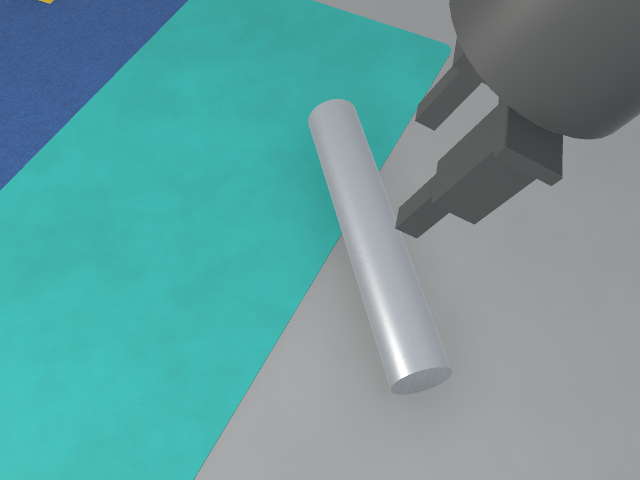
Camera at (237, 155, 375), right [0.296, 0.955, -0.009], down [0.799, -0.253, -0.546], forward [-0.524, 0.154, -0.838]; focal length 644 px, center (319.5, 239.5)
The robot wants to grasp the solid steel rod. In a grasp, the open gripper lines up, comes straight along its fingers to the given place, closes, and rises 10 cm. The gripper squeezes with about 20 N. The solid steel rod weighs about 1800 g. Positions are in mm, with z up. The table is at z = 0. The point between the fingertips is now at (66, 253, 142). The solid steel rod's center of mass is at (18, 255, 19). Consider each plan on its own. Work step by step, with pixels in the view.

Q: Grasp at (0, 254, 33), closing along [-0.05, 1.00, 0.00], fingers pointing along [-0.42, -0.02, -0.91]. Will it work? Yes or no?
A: Open fingertips: (324, 211) and (398, 188)
Their height above the table: 33 mm
Way in: clear.
The fingers overlap it by 7 mm from their tips.
They meet a corner or a slope.
That's too steep for friction to hold.
Answer: No

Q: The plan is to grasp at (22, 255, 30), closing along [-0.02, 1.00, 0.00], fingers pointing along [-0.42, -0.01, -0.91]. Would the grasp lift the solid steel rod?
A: Open fingertips: (334, 238) and (411, 216)
Their height above the table: 30 mm
Way in: clear.
The fingers overlap it by 10 mm from their tips.
They meet a corner or a slope.
That's too steep for friction to hold.
Answer: No

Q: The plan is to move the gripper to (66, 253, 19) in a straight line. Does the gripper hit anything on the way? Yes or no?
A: Path of the gripper's tip: (417, 167) to (394, 293)
Height above the table: 142 mm to 19 mm
After 104 mm, a finger hits the solid steel rod at (398, 320).
Answer: Yes
